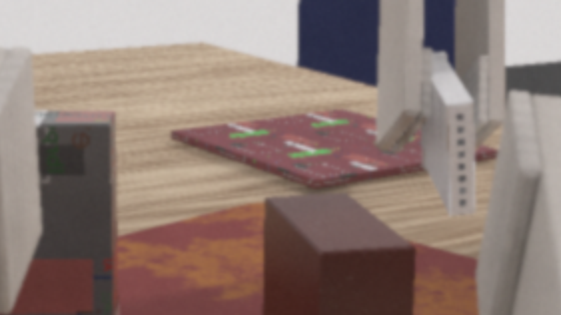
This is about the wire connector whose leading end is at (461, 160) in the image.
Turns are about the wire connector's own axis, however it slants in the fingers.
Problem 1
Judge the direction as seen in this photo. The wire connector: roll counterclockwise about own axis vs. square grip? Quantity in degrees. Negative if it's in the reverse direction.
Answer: 14

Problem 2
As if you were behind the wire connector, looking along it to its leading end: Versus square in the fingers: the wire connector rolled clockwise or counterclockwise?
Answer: Clockwise

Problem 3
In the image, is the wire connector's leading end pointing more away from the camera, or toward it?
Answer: Toward

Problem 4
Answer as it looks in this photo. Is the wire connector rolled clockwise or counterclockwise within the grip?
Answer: Counterclockwise

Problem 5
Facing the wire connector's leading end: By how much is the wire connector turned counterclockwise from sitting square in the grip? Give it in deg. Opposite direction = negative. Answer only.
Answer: 14
